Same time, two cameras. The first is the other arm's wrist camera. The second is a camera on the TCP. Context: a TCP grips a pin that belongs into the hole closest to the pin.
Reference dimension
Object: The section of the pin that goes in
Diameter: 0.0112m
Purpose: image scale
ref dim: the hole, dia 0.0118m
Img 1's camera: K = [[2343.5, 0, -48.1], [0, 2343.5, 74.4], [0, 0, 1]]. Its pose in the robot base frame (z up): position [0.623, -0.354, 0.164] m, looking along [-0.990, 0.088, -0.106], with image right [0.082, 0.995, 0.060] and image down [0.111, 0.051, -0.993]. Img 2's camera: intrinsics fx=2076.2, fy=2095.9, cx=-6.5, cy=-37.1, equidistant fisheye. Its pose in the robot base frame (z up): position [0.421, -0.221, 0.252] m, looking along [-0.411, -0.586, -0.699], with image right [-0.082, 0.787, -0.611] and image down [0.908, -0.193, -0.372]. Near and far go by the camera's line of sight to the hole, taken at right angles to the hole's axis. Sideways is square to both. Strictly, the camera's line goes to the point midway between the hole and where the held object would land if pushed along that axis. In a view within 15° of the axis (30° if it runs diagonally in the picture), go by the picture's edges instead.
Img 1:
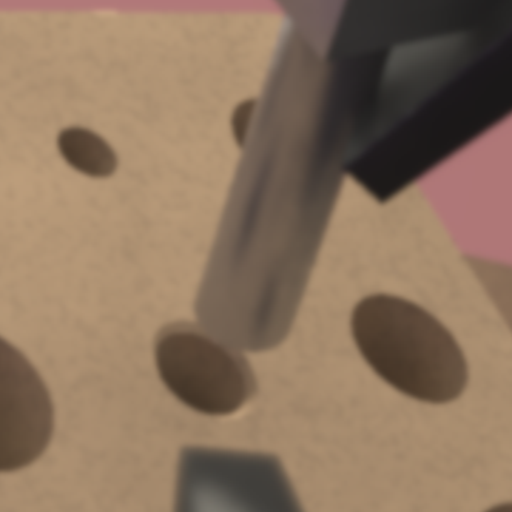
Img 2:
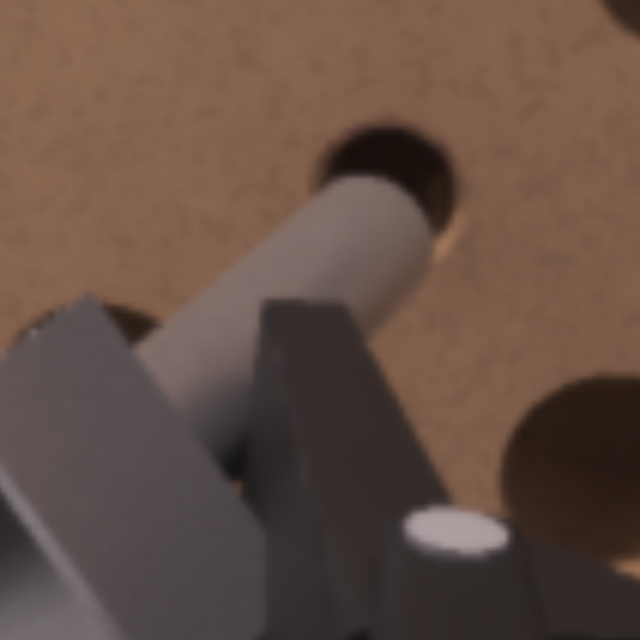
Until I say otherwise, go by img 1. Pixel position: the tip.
(242, 313)

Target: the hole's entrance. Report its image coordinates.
(204, 368)

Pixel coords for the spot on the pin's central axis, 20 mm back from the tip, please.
(286, 185)

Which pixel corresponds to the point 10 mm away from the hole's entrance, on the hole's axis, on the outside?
(247, 315)

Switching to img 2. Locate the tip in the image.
(367, 243)

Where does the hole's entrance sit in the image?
(387, 198)

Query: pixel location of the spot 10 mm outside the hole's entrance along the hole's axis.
(377, 234)

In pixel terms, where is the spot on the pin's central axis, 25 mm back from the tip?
(241, 362)

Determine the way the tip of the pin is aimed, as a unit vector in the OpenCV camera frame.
[0.51, -0.22, 0.83]

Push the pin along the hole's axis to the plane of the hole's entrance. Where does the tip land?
(378, 205)

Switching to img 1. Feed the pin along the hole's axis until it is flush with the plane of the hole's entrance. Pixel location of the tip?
(198, 369)

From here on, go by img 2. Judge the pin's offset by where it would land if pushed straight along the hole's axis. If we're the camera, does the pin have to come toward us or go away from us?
toward us

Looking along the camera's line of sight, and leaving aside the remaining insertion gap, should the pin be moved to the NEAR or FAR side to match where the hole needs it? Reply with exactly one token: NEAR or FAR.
NEAR

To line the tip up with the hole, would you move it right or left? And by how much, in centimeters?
0.1 cm right

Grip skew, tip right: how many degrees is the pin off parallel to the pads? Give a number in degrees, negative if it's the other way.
+27

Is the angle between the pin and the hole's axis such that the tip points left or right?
Right

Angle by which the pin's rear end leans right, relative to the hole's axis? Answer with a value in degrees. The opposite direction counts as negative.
-14

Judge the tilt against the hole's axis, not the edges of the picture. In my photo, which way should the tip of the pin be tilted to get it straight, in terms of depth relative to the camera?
Away from the camera
